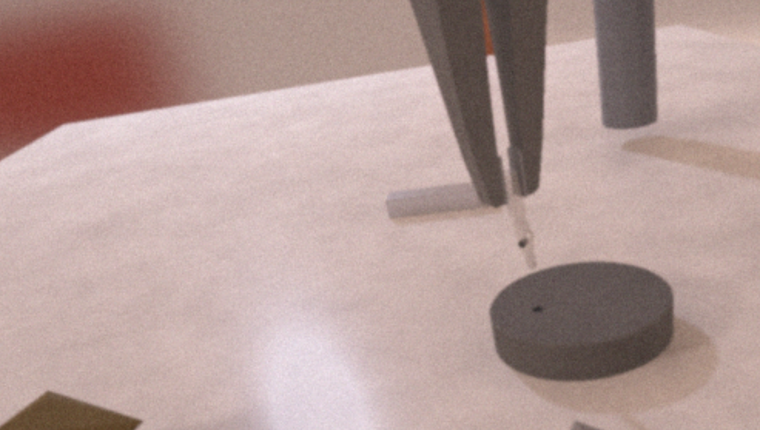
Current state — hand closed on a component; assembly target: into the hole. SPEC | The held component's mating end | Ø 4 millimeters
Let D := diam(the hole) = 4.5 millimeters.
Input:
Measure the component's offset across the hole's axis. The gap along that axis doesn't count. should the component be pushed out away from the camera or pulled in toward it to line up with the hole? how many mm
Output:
pushed out away from the camera, 2.1 mm
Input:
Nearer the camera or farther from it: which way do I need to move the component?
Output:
Farther from it.
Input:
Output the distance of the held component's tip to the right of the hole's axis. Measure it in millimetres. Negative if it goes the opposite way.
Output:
0.3
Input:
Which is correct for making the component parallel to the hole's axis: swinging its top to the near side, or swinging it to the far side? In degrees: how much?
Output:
2.8 degrees to the far side
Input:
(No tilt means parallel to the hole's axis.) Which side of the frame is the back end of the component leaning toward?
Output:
Left
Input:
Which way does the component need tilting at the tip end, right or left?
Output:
Left
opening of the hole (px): [537, 309]
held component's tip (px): [532, 267]
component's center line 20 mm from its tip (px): [519, 220]
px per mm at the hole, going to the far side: 1.1
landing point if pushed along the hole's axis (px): [538, 311]
